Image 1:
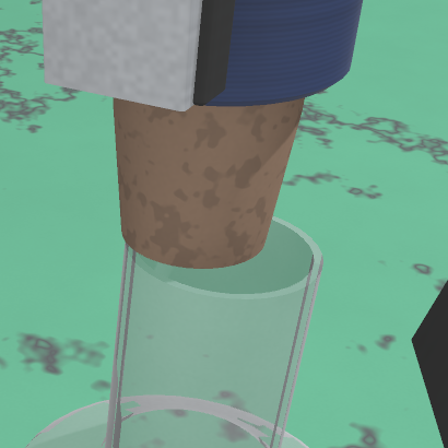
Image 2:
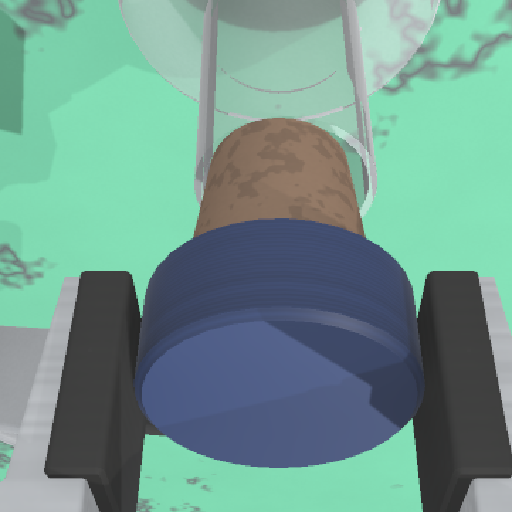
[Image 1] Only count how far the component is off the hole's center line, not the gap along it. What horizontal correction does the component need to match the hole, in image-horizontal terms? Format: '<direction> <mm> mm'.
right 5 mm
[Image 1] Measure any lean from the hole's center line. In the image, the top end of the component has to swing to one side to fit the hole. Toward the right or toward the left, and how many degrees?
Toward the right, 2°
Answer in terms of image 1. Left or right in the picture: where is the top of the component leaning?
Left
